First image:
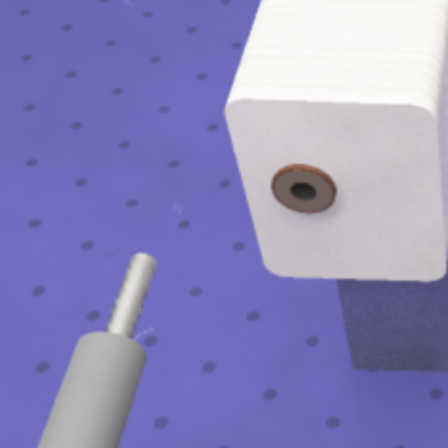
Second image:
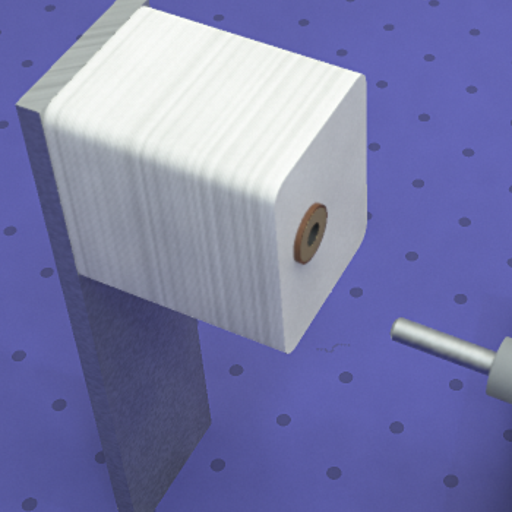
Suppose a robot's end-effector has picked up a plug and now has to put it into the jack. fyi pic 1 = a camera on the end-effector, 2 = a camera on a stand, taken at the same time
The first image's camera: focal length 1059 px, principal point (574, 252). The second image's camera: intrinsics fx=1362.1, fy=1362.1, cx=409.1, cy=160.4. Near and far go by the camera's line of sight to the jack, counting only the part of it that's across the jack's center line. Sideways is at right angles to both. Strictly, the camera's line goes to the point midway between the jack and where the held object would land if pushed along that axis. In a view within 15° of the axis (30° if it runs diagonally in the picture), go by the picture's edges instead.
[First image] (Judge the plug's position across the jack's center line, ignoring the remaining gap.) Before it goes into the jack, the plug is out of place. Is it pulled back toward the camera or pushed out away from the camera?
Pulled back

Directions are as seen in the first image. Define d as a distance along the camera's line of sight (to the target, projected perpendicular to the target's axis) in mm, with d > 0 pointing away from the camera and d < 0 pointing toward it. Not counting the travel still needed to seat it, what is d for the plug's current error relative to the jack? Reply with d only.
-1.0

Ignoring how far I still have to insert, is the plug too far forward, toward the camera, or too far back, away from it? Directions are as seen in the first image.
It's too far forward.

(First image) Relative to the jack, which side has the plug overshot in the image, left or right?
Left

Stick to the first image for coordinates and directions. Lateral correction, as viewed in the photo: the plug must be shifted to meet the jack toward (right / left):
Right

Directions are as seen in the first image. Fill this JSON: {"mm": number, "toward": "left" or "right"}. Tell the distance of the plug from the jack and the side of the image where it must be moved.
{"mm": 21.2, "toward": "right"}
